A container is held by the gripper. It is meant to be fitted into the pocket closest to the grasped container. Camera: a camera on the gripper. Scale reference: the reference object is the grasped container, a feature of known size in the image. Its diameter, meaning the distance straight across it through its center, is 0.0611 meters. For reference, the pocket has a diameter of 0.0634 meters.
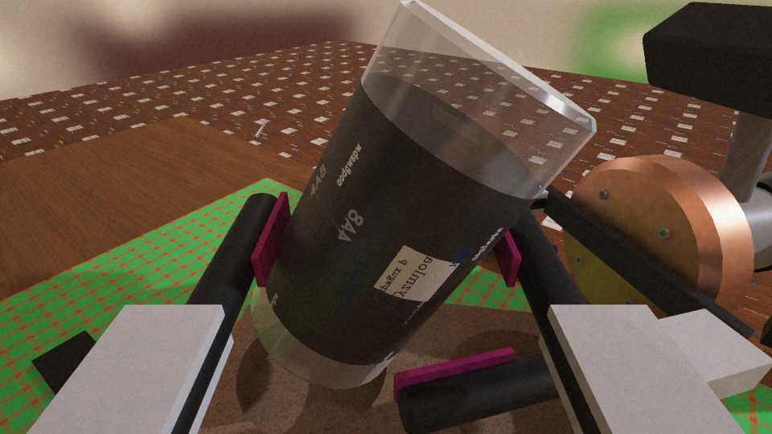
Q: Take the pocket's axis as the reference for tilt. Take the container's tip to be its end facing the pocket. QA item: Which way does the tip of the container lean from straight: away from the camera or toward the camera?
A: The tip leans 8° away from the camera.

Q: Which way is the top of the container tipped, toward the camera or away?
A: toward

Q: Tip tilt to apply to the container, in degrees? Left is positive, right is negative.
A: -28°

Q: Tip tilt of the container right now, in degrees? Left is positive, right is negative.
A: +28°

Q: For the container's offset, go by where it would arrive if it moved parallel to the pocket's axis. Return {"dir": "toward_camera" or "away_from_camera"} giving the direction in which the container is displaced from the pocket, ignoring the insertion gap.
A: {"dir": "away_from_camera"}

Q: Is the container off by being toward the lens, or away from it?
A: Away from the lens, 3 mm.

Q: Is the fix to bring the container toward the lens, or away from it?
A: Toward the lens, 3 mm.

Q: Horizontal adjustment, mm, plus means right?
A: -7 mm

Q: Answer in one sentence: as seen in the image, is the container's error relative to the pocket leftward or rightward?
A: Its error is rightward.
